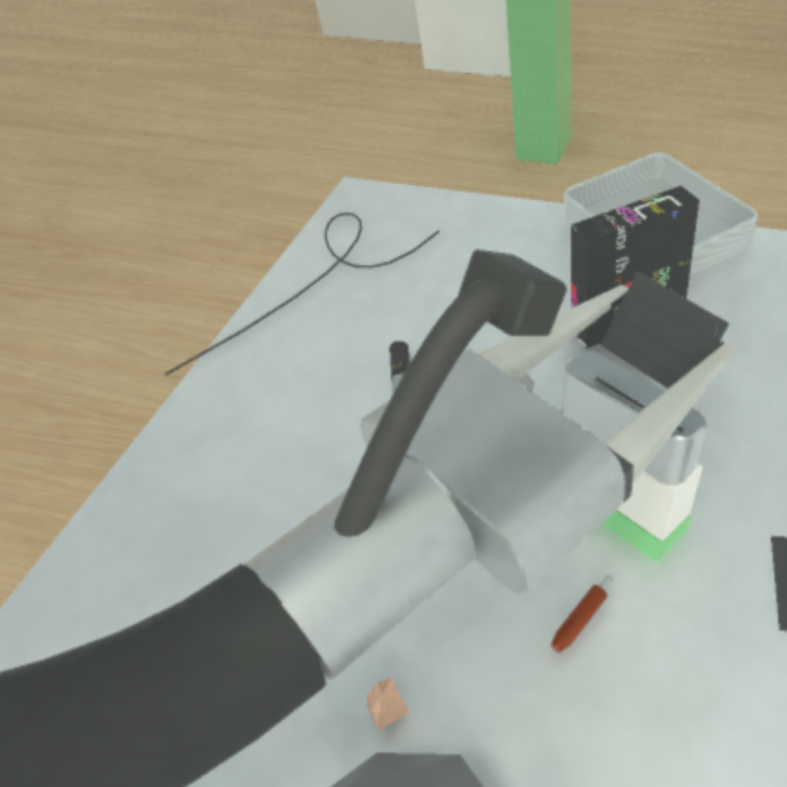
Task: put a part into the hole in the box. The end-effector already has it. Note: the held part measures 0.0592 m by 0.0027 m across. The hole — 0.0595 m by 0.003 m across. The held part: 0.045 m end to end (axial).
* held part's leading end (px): [642, 372]
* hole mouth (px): [637, 403]
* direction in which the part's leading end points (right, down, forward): [-0.42, 0.86, 0.29]
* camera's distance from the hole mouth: 41.4 cm
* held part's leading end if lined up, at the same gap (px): [640, 385]
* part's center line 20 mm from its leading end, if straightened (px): [648, 342]
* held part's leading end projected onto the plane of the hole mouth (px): [639, 389]

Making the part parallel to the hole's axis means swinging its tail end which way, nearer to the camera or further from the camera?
nearer

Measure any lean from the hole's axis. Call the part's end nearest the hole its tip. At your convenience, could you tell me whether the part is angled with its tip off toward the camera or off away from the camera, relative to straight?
Toward

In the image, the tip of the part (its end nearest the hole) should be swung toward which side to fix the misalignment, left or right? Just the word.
right

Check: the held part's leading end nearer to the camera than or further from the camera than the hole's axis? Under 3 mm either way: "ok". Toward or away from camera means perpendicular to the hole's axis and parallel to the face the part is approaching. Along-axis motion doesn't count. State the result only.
further

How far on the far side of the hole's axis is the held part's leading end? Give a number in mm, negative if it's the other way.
+11.5

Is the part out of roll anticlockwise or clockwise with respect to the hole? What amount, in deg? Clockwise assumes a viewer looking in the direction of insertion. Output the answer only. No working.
2° clockwise

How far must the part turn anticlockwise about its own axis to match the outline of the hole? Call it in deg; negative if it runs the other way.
+2
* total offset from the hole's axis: 11.5 mm
